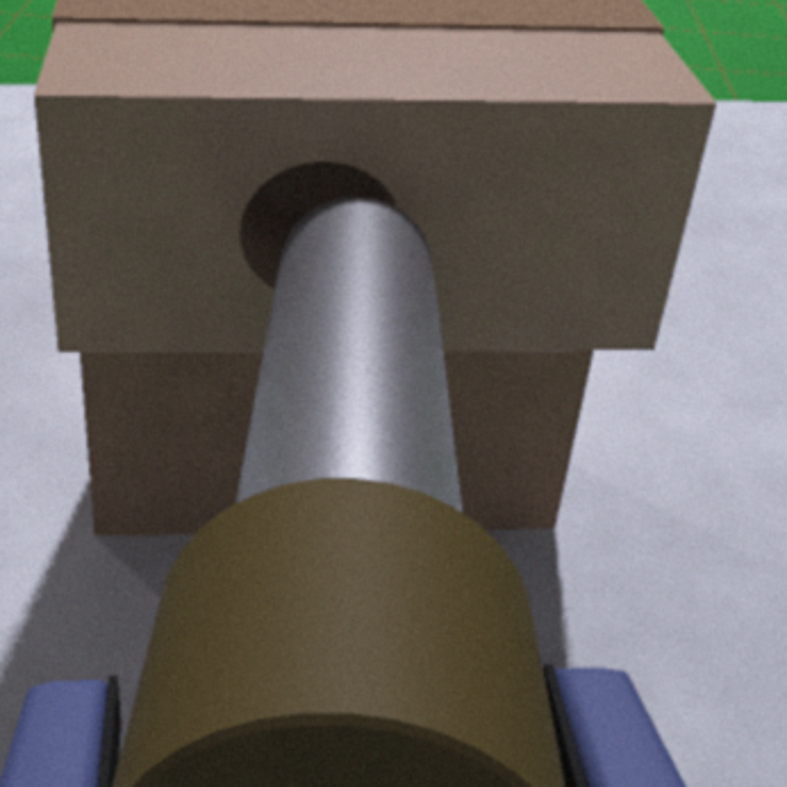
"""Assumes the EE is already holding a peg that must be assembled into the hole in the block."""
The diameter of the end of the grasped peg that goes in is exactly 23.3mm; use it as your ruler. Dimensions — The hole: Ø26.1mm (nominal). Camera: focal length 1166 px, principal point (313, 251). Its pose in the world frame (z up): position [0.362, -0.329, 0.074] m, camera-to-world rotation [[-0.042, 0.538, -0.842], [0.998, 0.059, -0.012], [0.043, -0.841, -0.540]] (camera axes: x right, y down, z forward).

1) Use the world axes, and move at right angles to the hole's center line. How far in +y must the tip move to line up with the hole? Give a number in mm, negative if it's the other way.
-5
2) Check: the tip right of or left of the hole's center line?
right
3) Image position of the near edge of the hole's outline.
(309, 162)
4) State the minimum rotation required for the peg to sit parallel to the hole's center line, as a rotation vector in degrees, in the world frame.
[-1, 10, 7]
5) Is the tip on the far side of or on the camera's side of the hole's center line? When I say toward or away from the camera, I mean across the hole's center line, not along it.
far side
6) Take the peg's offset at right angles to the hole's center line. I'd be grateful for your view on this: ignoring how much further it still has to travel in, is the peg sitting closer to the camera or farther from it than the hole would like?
farther
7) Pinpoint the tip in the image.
(356, 262)
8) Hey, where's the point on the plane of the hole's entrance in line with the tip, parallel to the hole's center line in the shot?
(351, 235)
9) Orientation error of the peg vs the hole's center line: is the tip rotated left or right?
right
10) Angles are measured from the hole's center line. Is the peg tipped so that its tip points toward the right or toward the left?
Its tip points toward the right.
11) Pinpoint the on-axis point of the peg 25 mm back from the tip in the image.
(354, 336)
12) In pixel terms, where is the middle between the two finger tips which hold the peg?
(331, 694)
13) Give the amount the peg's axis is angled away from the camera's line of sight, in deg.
23.5°
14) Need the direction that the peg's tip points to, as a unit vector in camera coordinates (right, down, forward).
[0.05, -0.39, 0.92]
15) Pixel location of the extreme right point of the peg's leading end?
(418, 255)
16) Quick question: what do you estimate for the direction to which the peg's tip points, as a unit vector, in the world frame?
[-0.99, 0.01, -0.17]
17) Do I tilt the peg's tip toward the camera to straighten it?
Yes.
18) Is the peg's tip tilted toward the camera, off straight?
No.
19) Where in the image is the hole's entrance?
(320, 233)
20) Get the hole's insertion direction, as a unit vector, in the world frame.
[-0.99, -0.10, 0.00]
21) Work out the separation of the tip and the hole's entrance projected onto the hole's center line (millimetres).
8 mm
